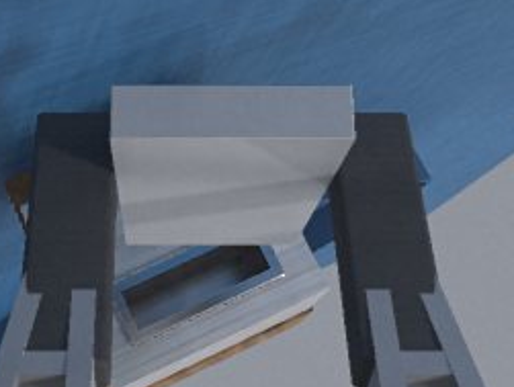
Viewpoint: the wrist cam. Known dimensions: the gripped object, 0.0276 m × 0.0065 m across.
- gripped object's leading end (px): (209, 225)
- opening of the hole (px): (196, 279)
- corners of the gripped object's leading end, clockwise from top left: (126, 206), (292, 206), (294, 244), (126, 244)
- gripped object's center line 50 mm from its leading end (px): (227, 132)
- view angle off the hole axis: 11 deg
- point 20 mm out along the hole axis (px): (203, 259)
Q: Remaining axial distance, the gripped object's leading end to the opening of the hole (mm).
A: Hard to tell when looking along the axis: probably 30 to 53 mm. A side view would settle it.
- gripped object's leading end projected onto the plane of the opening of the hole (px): (193, 274)
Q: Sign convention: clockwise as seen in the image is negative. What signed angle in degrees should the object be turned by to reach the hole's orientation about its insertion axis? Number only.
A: 25
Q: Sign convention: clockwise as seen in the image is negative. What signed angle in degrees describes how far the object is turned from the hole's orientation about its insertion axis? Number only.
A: -25
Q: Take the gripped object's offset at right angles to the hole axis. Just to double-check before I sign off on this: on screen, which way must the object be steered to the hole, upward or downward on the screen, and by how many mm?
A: Downward, 1 mm
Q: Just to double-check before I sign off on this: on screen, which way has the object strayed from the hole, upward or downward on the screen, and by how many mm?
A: Upward, 1 mm
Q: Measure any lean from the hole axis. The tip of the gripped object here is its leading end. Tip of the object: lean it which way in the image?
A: Left
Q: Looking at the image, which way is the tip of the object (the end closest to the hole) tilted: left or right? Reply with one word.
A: right
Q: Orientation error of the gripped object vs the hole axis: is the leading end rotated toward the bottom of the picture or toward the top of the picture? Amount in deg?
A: up, 1 deg
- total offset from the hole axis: 1 mm
